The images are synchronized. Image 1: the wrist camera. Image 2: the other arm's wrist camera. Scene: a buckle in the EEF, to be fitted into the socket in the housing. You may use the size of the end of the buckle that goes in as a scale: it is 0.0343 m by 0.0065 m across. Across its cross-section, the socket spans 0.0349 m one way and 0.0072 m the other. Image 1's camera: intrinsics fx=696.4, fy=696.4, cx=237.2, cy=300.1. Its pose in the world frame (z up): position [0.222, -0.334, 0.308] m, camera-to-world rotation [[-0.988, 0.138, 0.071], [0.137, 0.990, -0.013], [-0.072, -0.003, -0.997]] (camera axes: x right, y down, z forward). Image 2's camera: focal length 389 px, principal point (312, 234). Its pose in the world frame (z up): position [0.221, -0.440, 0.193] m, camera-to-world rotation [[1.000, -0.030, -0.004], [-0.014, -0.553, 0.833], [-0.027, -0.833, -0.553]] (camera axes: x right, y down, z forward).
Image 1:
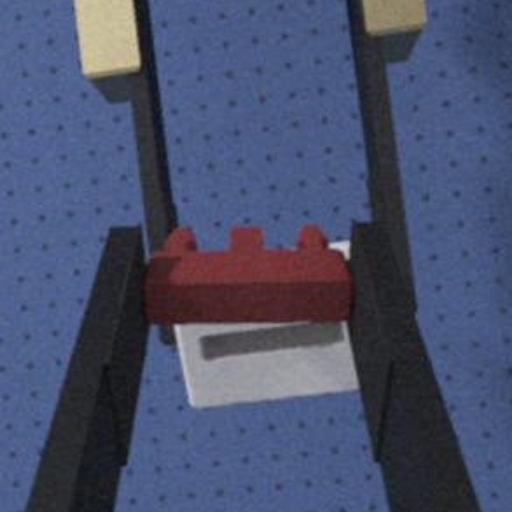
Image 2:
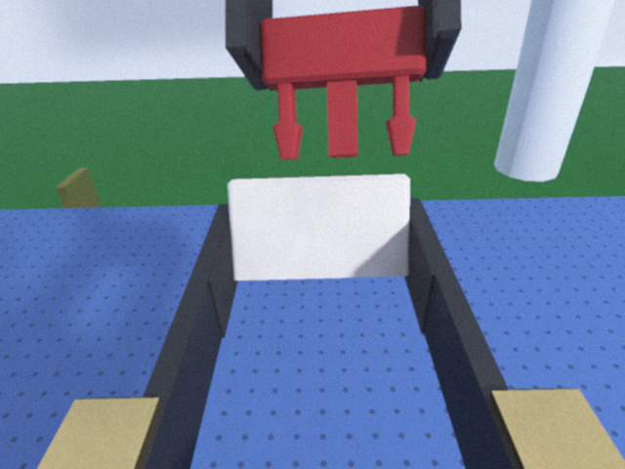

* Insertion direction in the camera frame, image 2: [0.03, 0.99, 0.14]
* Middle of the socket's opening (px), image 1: (271, 340)
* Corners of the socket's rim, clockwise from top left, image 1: (198, 336), (342, 318), (345, 344), (202, 362)
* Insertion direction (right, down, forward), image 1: [0.01, -0.42, 0.91]
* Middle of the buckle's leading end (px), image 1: (246, 239)

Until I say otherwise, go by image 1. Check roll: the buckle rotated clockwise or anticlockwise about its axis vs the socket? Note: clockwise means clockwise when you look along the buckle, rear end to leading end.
Clockwise

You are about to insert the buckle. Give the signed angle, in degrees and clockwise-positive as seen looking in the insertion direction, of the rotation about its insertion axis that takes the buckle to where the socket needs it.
-7°
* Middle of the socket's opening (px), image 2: (331, 176)
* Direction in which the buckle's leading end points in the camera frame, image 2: [0.03, 0.99, 0.14]
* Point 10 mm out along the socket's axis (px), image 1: (273, 361)
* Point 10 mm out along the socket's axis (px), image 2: (330, 144)
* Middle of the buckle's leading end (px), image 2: (343, 157)

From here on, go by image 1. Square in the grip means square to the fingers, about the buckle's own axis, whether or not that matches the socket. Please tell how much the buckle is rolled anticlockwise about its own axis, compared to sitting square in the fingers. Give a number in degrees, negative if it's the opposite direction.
0
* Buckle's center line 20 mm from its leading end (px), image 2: (342, 72)

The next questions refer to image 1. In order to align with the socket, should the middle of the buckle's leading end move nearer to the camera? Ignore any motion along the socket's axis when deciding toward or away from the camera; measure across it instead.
No
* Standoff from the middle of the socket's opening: 5 mm
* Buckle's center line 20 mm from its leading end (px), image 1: (247, 275)

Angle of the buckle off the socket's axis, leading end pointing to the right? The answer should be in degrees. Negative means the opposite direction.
0
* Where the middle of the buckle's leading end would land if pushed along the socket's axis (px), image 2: (344, 175)
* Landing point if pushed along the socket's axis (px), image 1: (246, 233)
